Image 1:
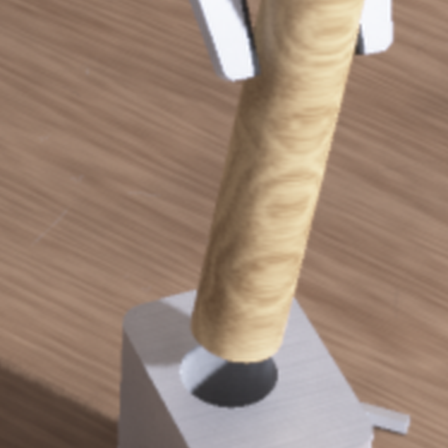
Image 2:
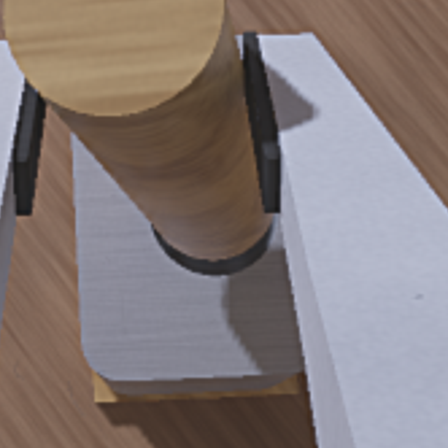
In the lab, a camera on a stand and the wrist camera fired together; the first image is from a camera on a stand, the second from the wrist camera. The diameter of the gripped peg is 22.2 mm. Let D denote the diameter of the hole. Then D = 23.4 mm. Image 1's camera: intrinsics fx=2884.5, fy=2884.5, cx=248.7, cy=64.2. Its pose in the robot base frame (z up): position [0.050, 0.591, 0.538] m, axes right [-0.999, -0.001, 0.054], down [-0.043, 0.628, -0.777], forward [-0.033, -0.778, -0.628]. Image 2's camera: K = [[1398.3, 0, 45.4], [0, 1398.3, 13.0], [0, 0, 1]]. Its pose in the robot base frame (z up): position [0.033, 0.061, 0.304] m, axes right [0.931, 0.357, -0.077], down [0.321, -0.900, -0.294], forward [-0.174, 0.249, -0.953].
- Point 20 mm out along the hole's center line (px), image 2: (218, 192)
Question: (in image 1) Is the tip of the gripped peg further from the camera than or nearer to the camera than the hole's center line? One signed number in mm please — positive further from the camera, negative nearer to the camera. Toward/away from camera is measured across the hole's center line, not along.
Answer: -0.1
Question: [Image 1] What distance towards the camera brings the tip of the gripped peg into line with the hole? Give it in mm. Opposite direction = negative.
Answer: -0.1
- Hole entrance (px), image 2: (213, 211)
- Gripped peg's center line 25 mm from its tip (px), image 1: (255, 249)
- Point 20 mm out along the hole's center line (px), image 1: (233, 311)
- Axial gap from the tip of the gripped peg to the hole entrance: 14.4 mm
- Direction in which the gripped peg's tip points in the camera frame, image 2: [0.20, 0.29, 0.93]
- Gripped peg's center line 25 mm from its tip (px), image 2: (196, 167)
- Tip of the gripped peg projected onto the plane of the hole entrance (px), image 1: (233, 373)
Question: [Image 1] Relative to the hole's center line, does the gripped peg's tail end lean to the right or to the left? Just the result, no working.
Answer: Right
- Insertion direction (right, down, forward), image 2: [0.08, 0.29, 0.95]
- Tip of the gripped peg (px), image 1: (236, 329)
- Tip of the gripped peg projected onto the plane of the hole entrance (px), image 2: (208, 208)
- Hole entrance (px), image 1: (229, 372)
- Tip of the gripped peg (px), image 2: (211, 195)
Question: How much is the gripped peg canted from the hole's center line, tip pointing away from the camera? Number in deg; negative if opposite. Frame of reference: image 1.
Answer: -2.7
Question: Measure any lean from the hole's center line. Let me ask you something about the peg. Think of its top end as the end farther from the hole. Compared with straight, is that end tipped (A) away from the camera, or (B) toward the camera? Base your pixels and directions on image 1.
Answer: A
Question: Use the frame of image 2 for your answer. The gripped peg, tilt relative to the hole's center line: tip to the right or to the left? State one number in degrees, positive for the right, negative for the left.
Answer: 7.3
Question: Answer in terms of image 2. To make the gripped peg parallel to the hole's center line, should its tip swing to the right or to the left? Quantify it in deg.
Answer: Left, 7.3°
